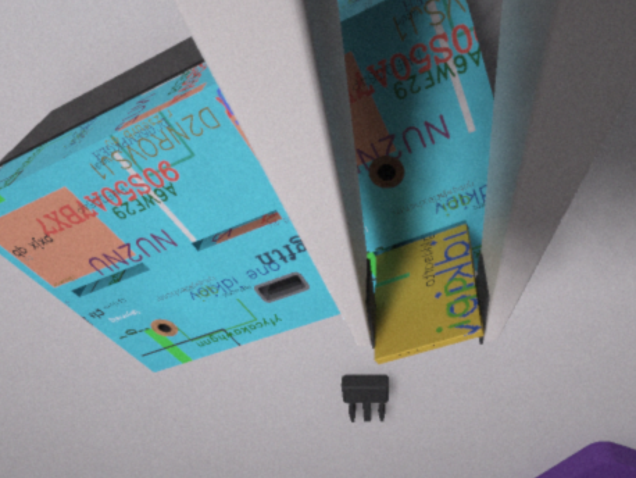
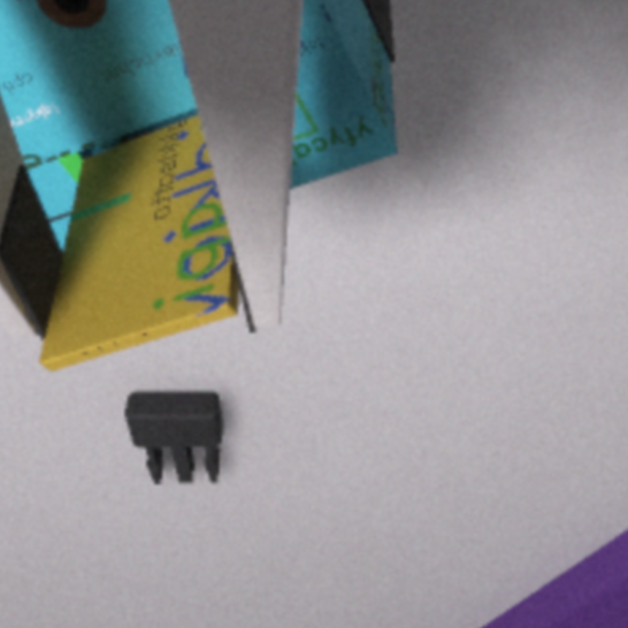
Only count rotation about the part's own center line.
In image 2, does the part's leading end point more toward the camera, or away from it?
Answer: away

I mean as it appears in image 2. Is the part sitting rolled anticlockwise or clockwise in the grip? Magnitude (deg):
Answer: anticlockwise, 22.4°
